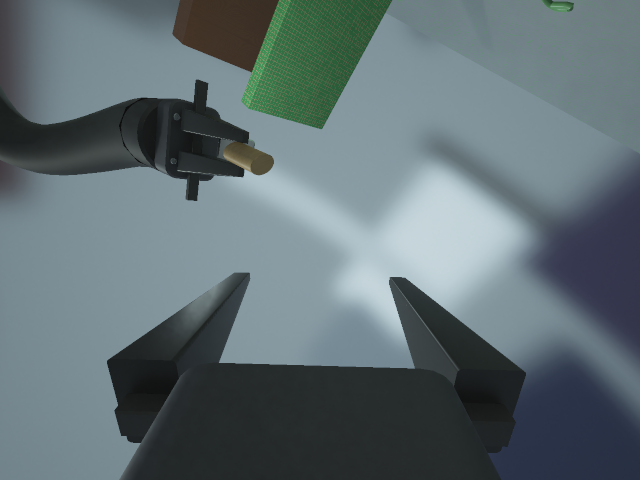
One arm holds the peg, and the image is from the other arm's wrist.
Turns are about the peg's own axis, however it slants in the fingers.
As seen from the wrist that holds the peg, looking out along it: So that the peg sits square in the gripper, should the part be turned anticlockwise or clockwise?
anticlockwise
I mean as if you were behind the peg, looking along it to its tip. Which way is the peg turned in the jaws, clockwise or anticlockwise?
clockwise
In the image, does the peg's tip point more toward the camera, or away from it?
toward
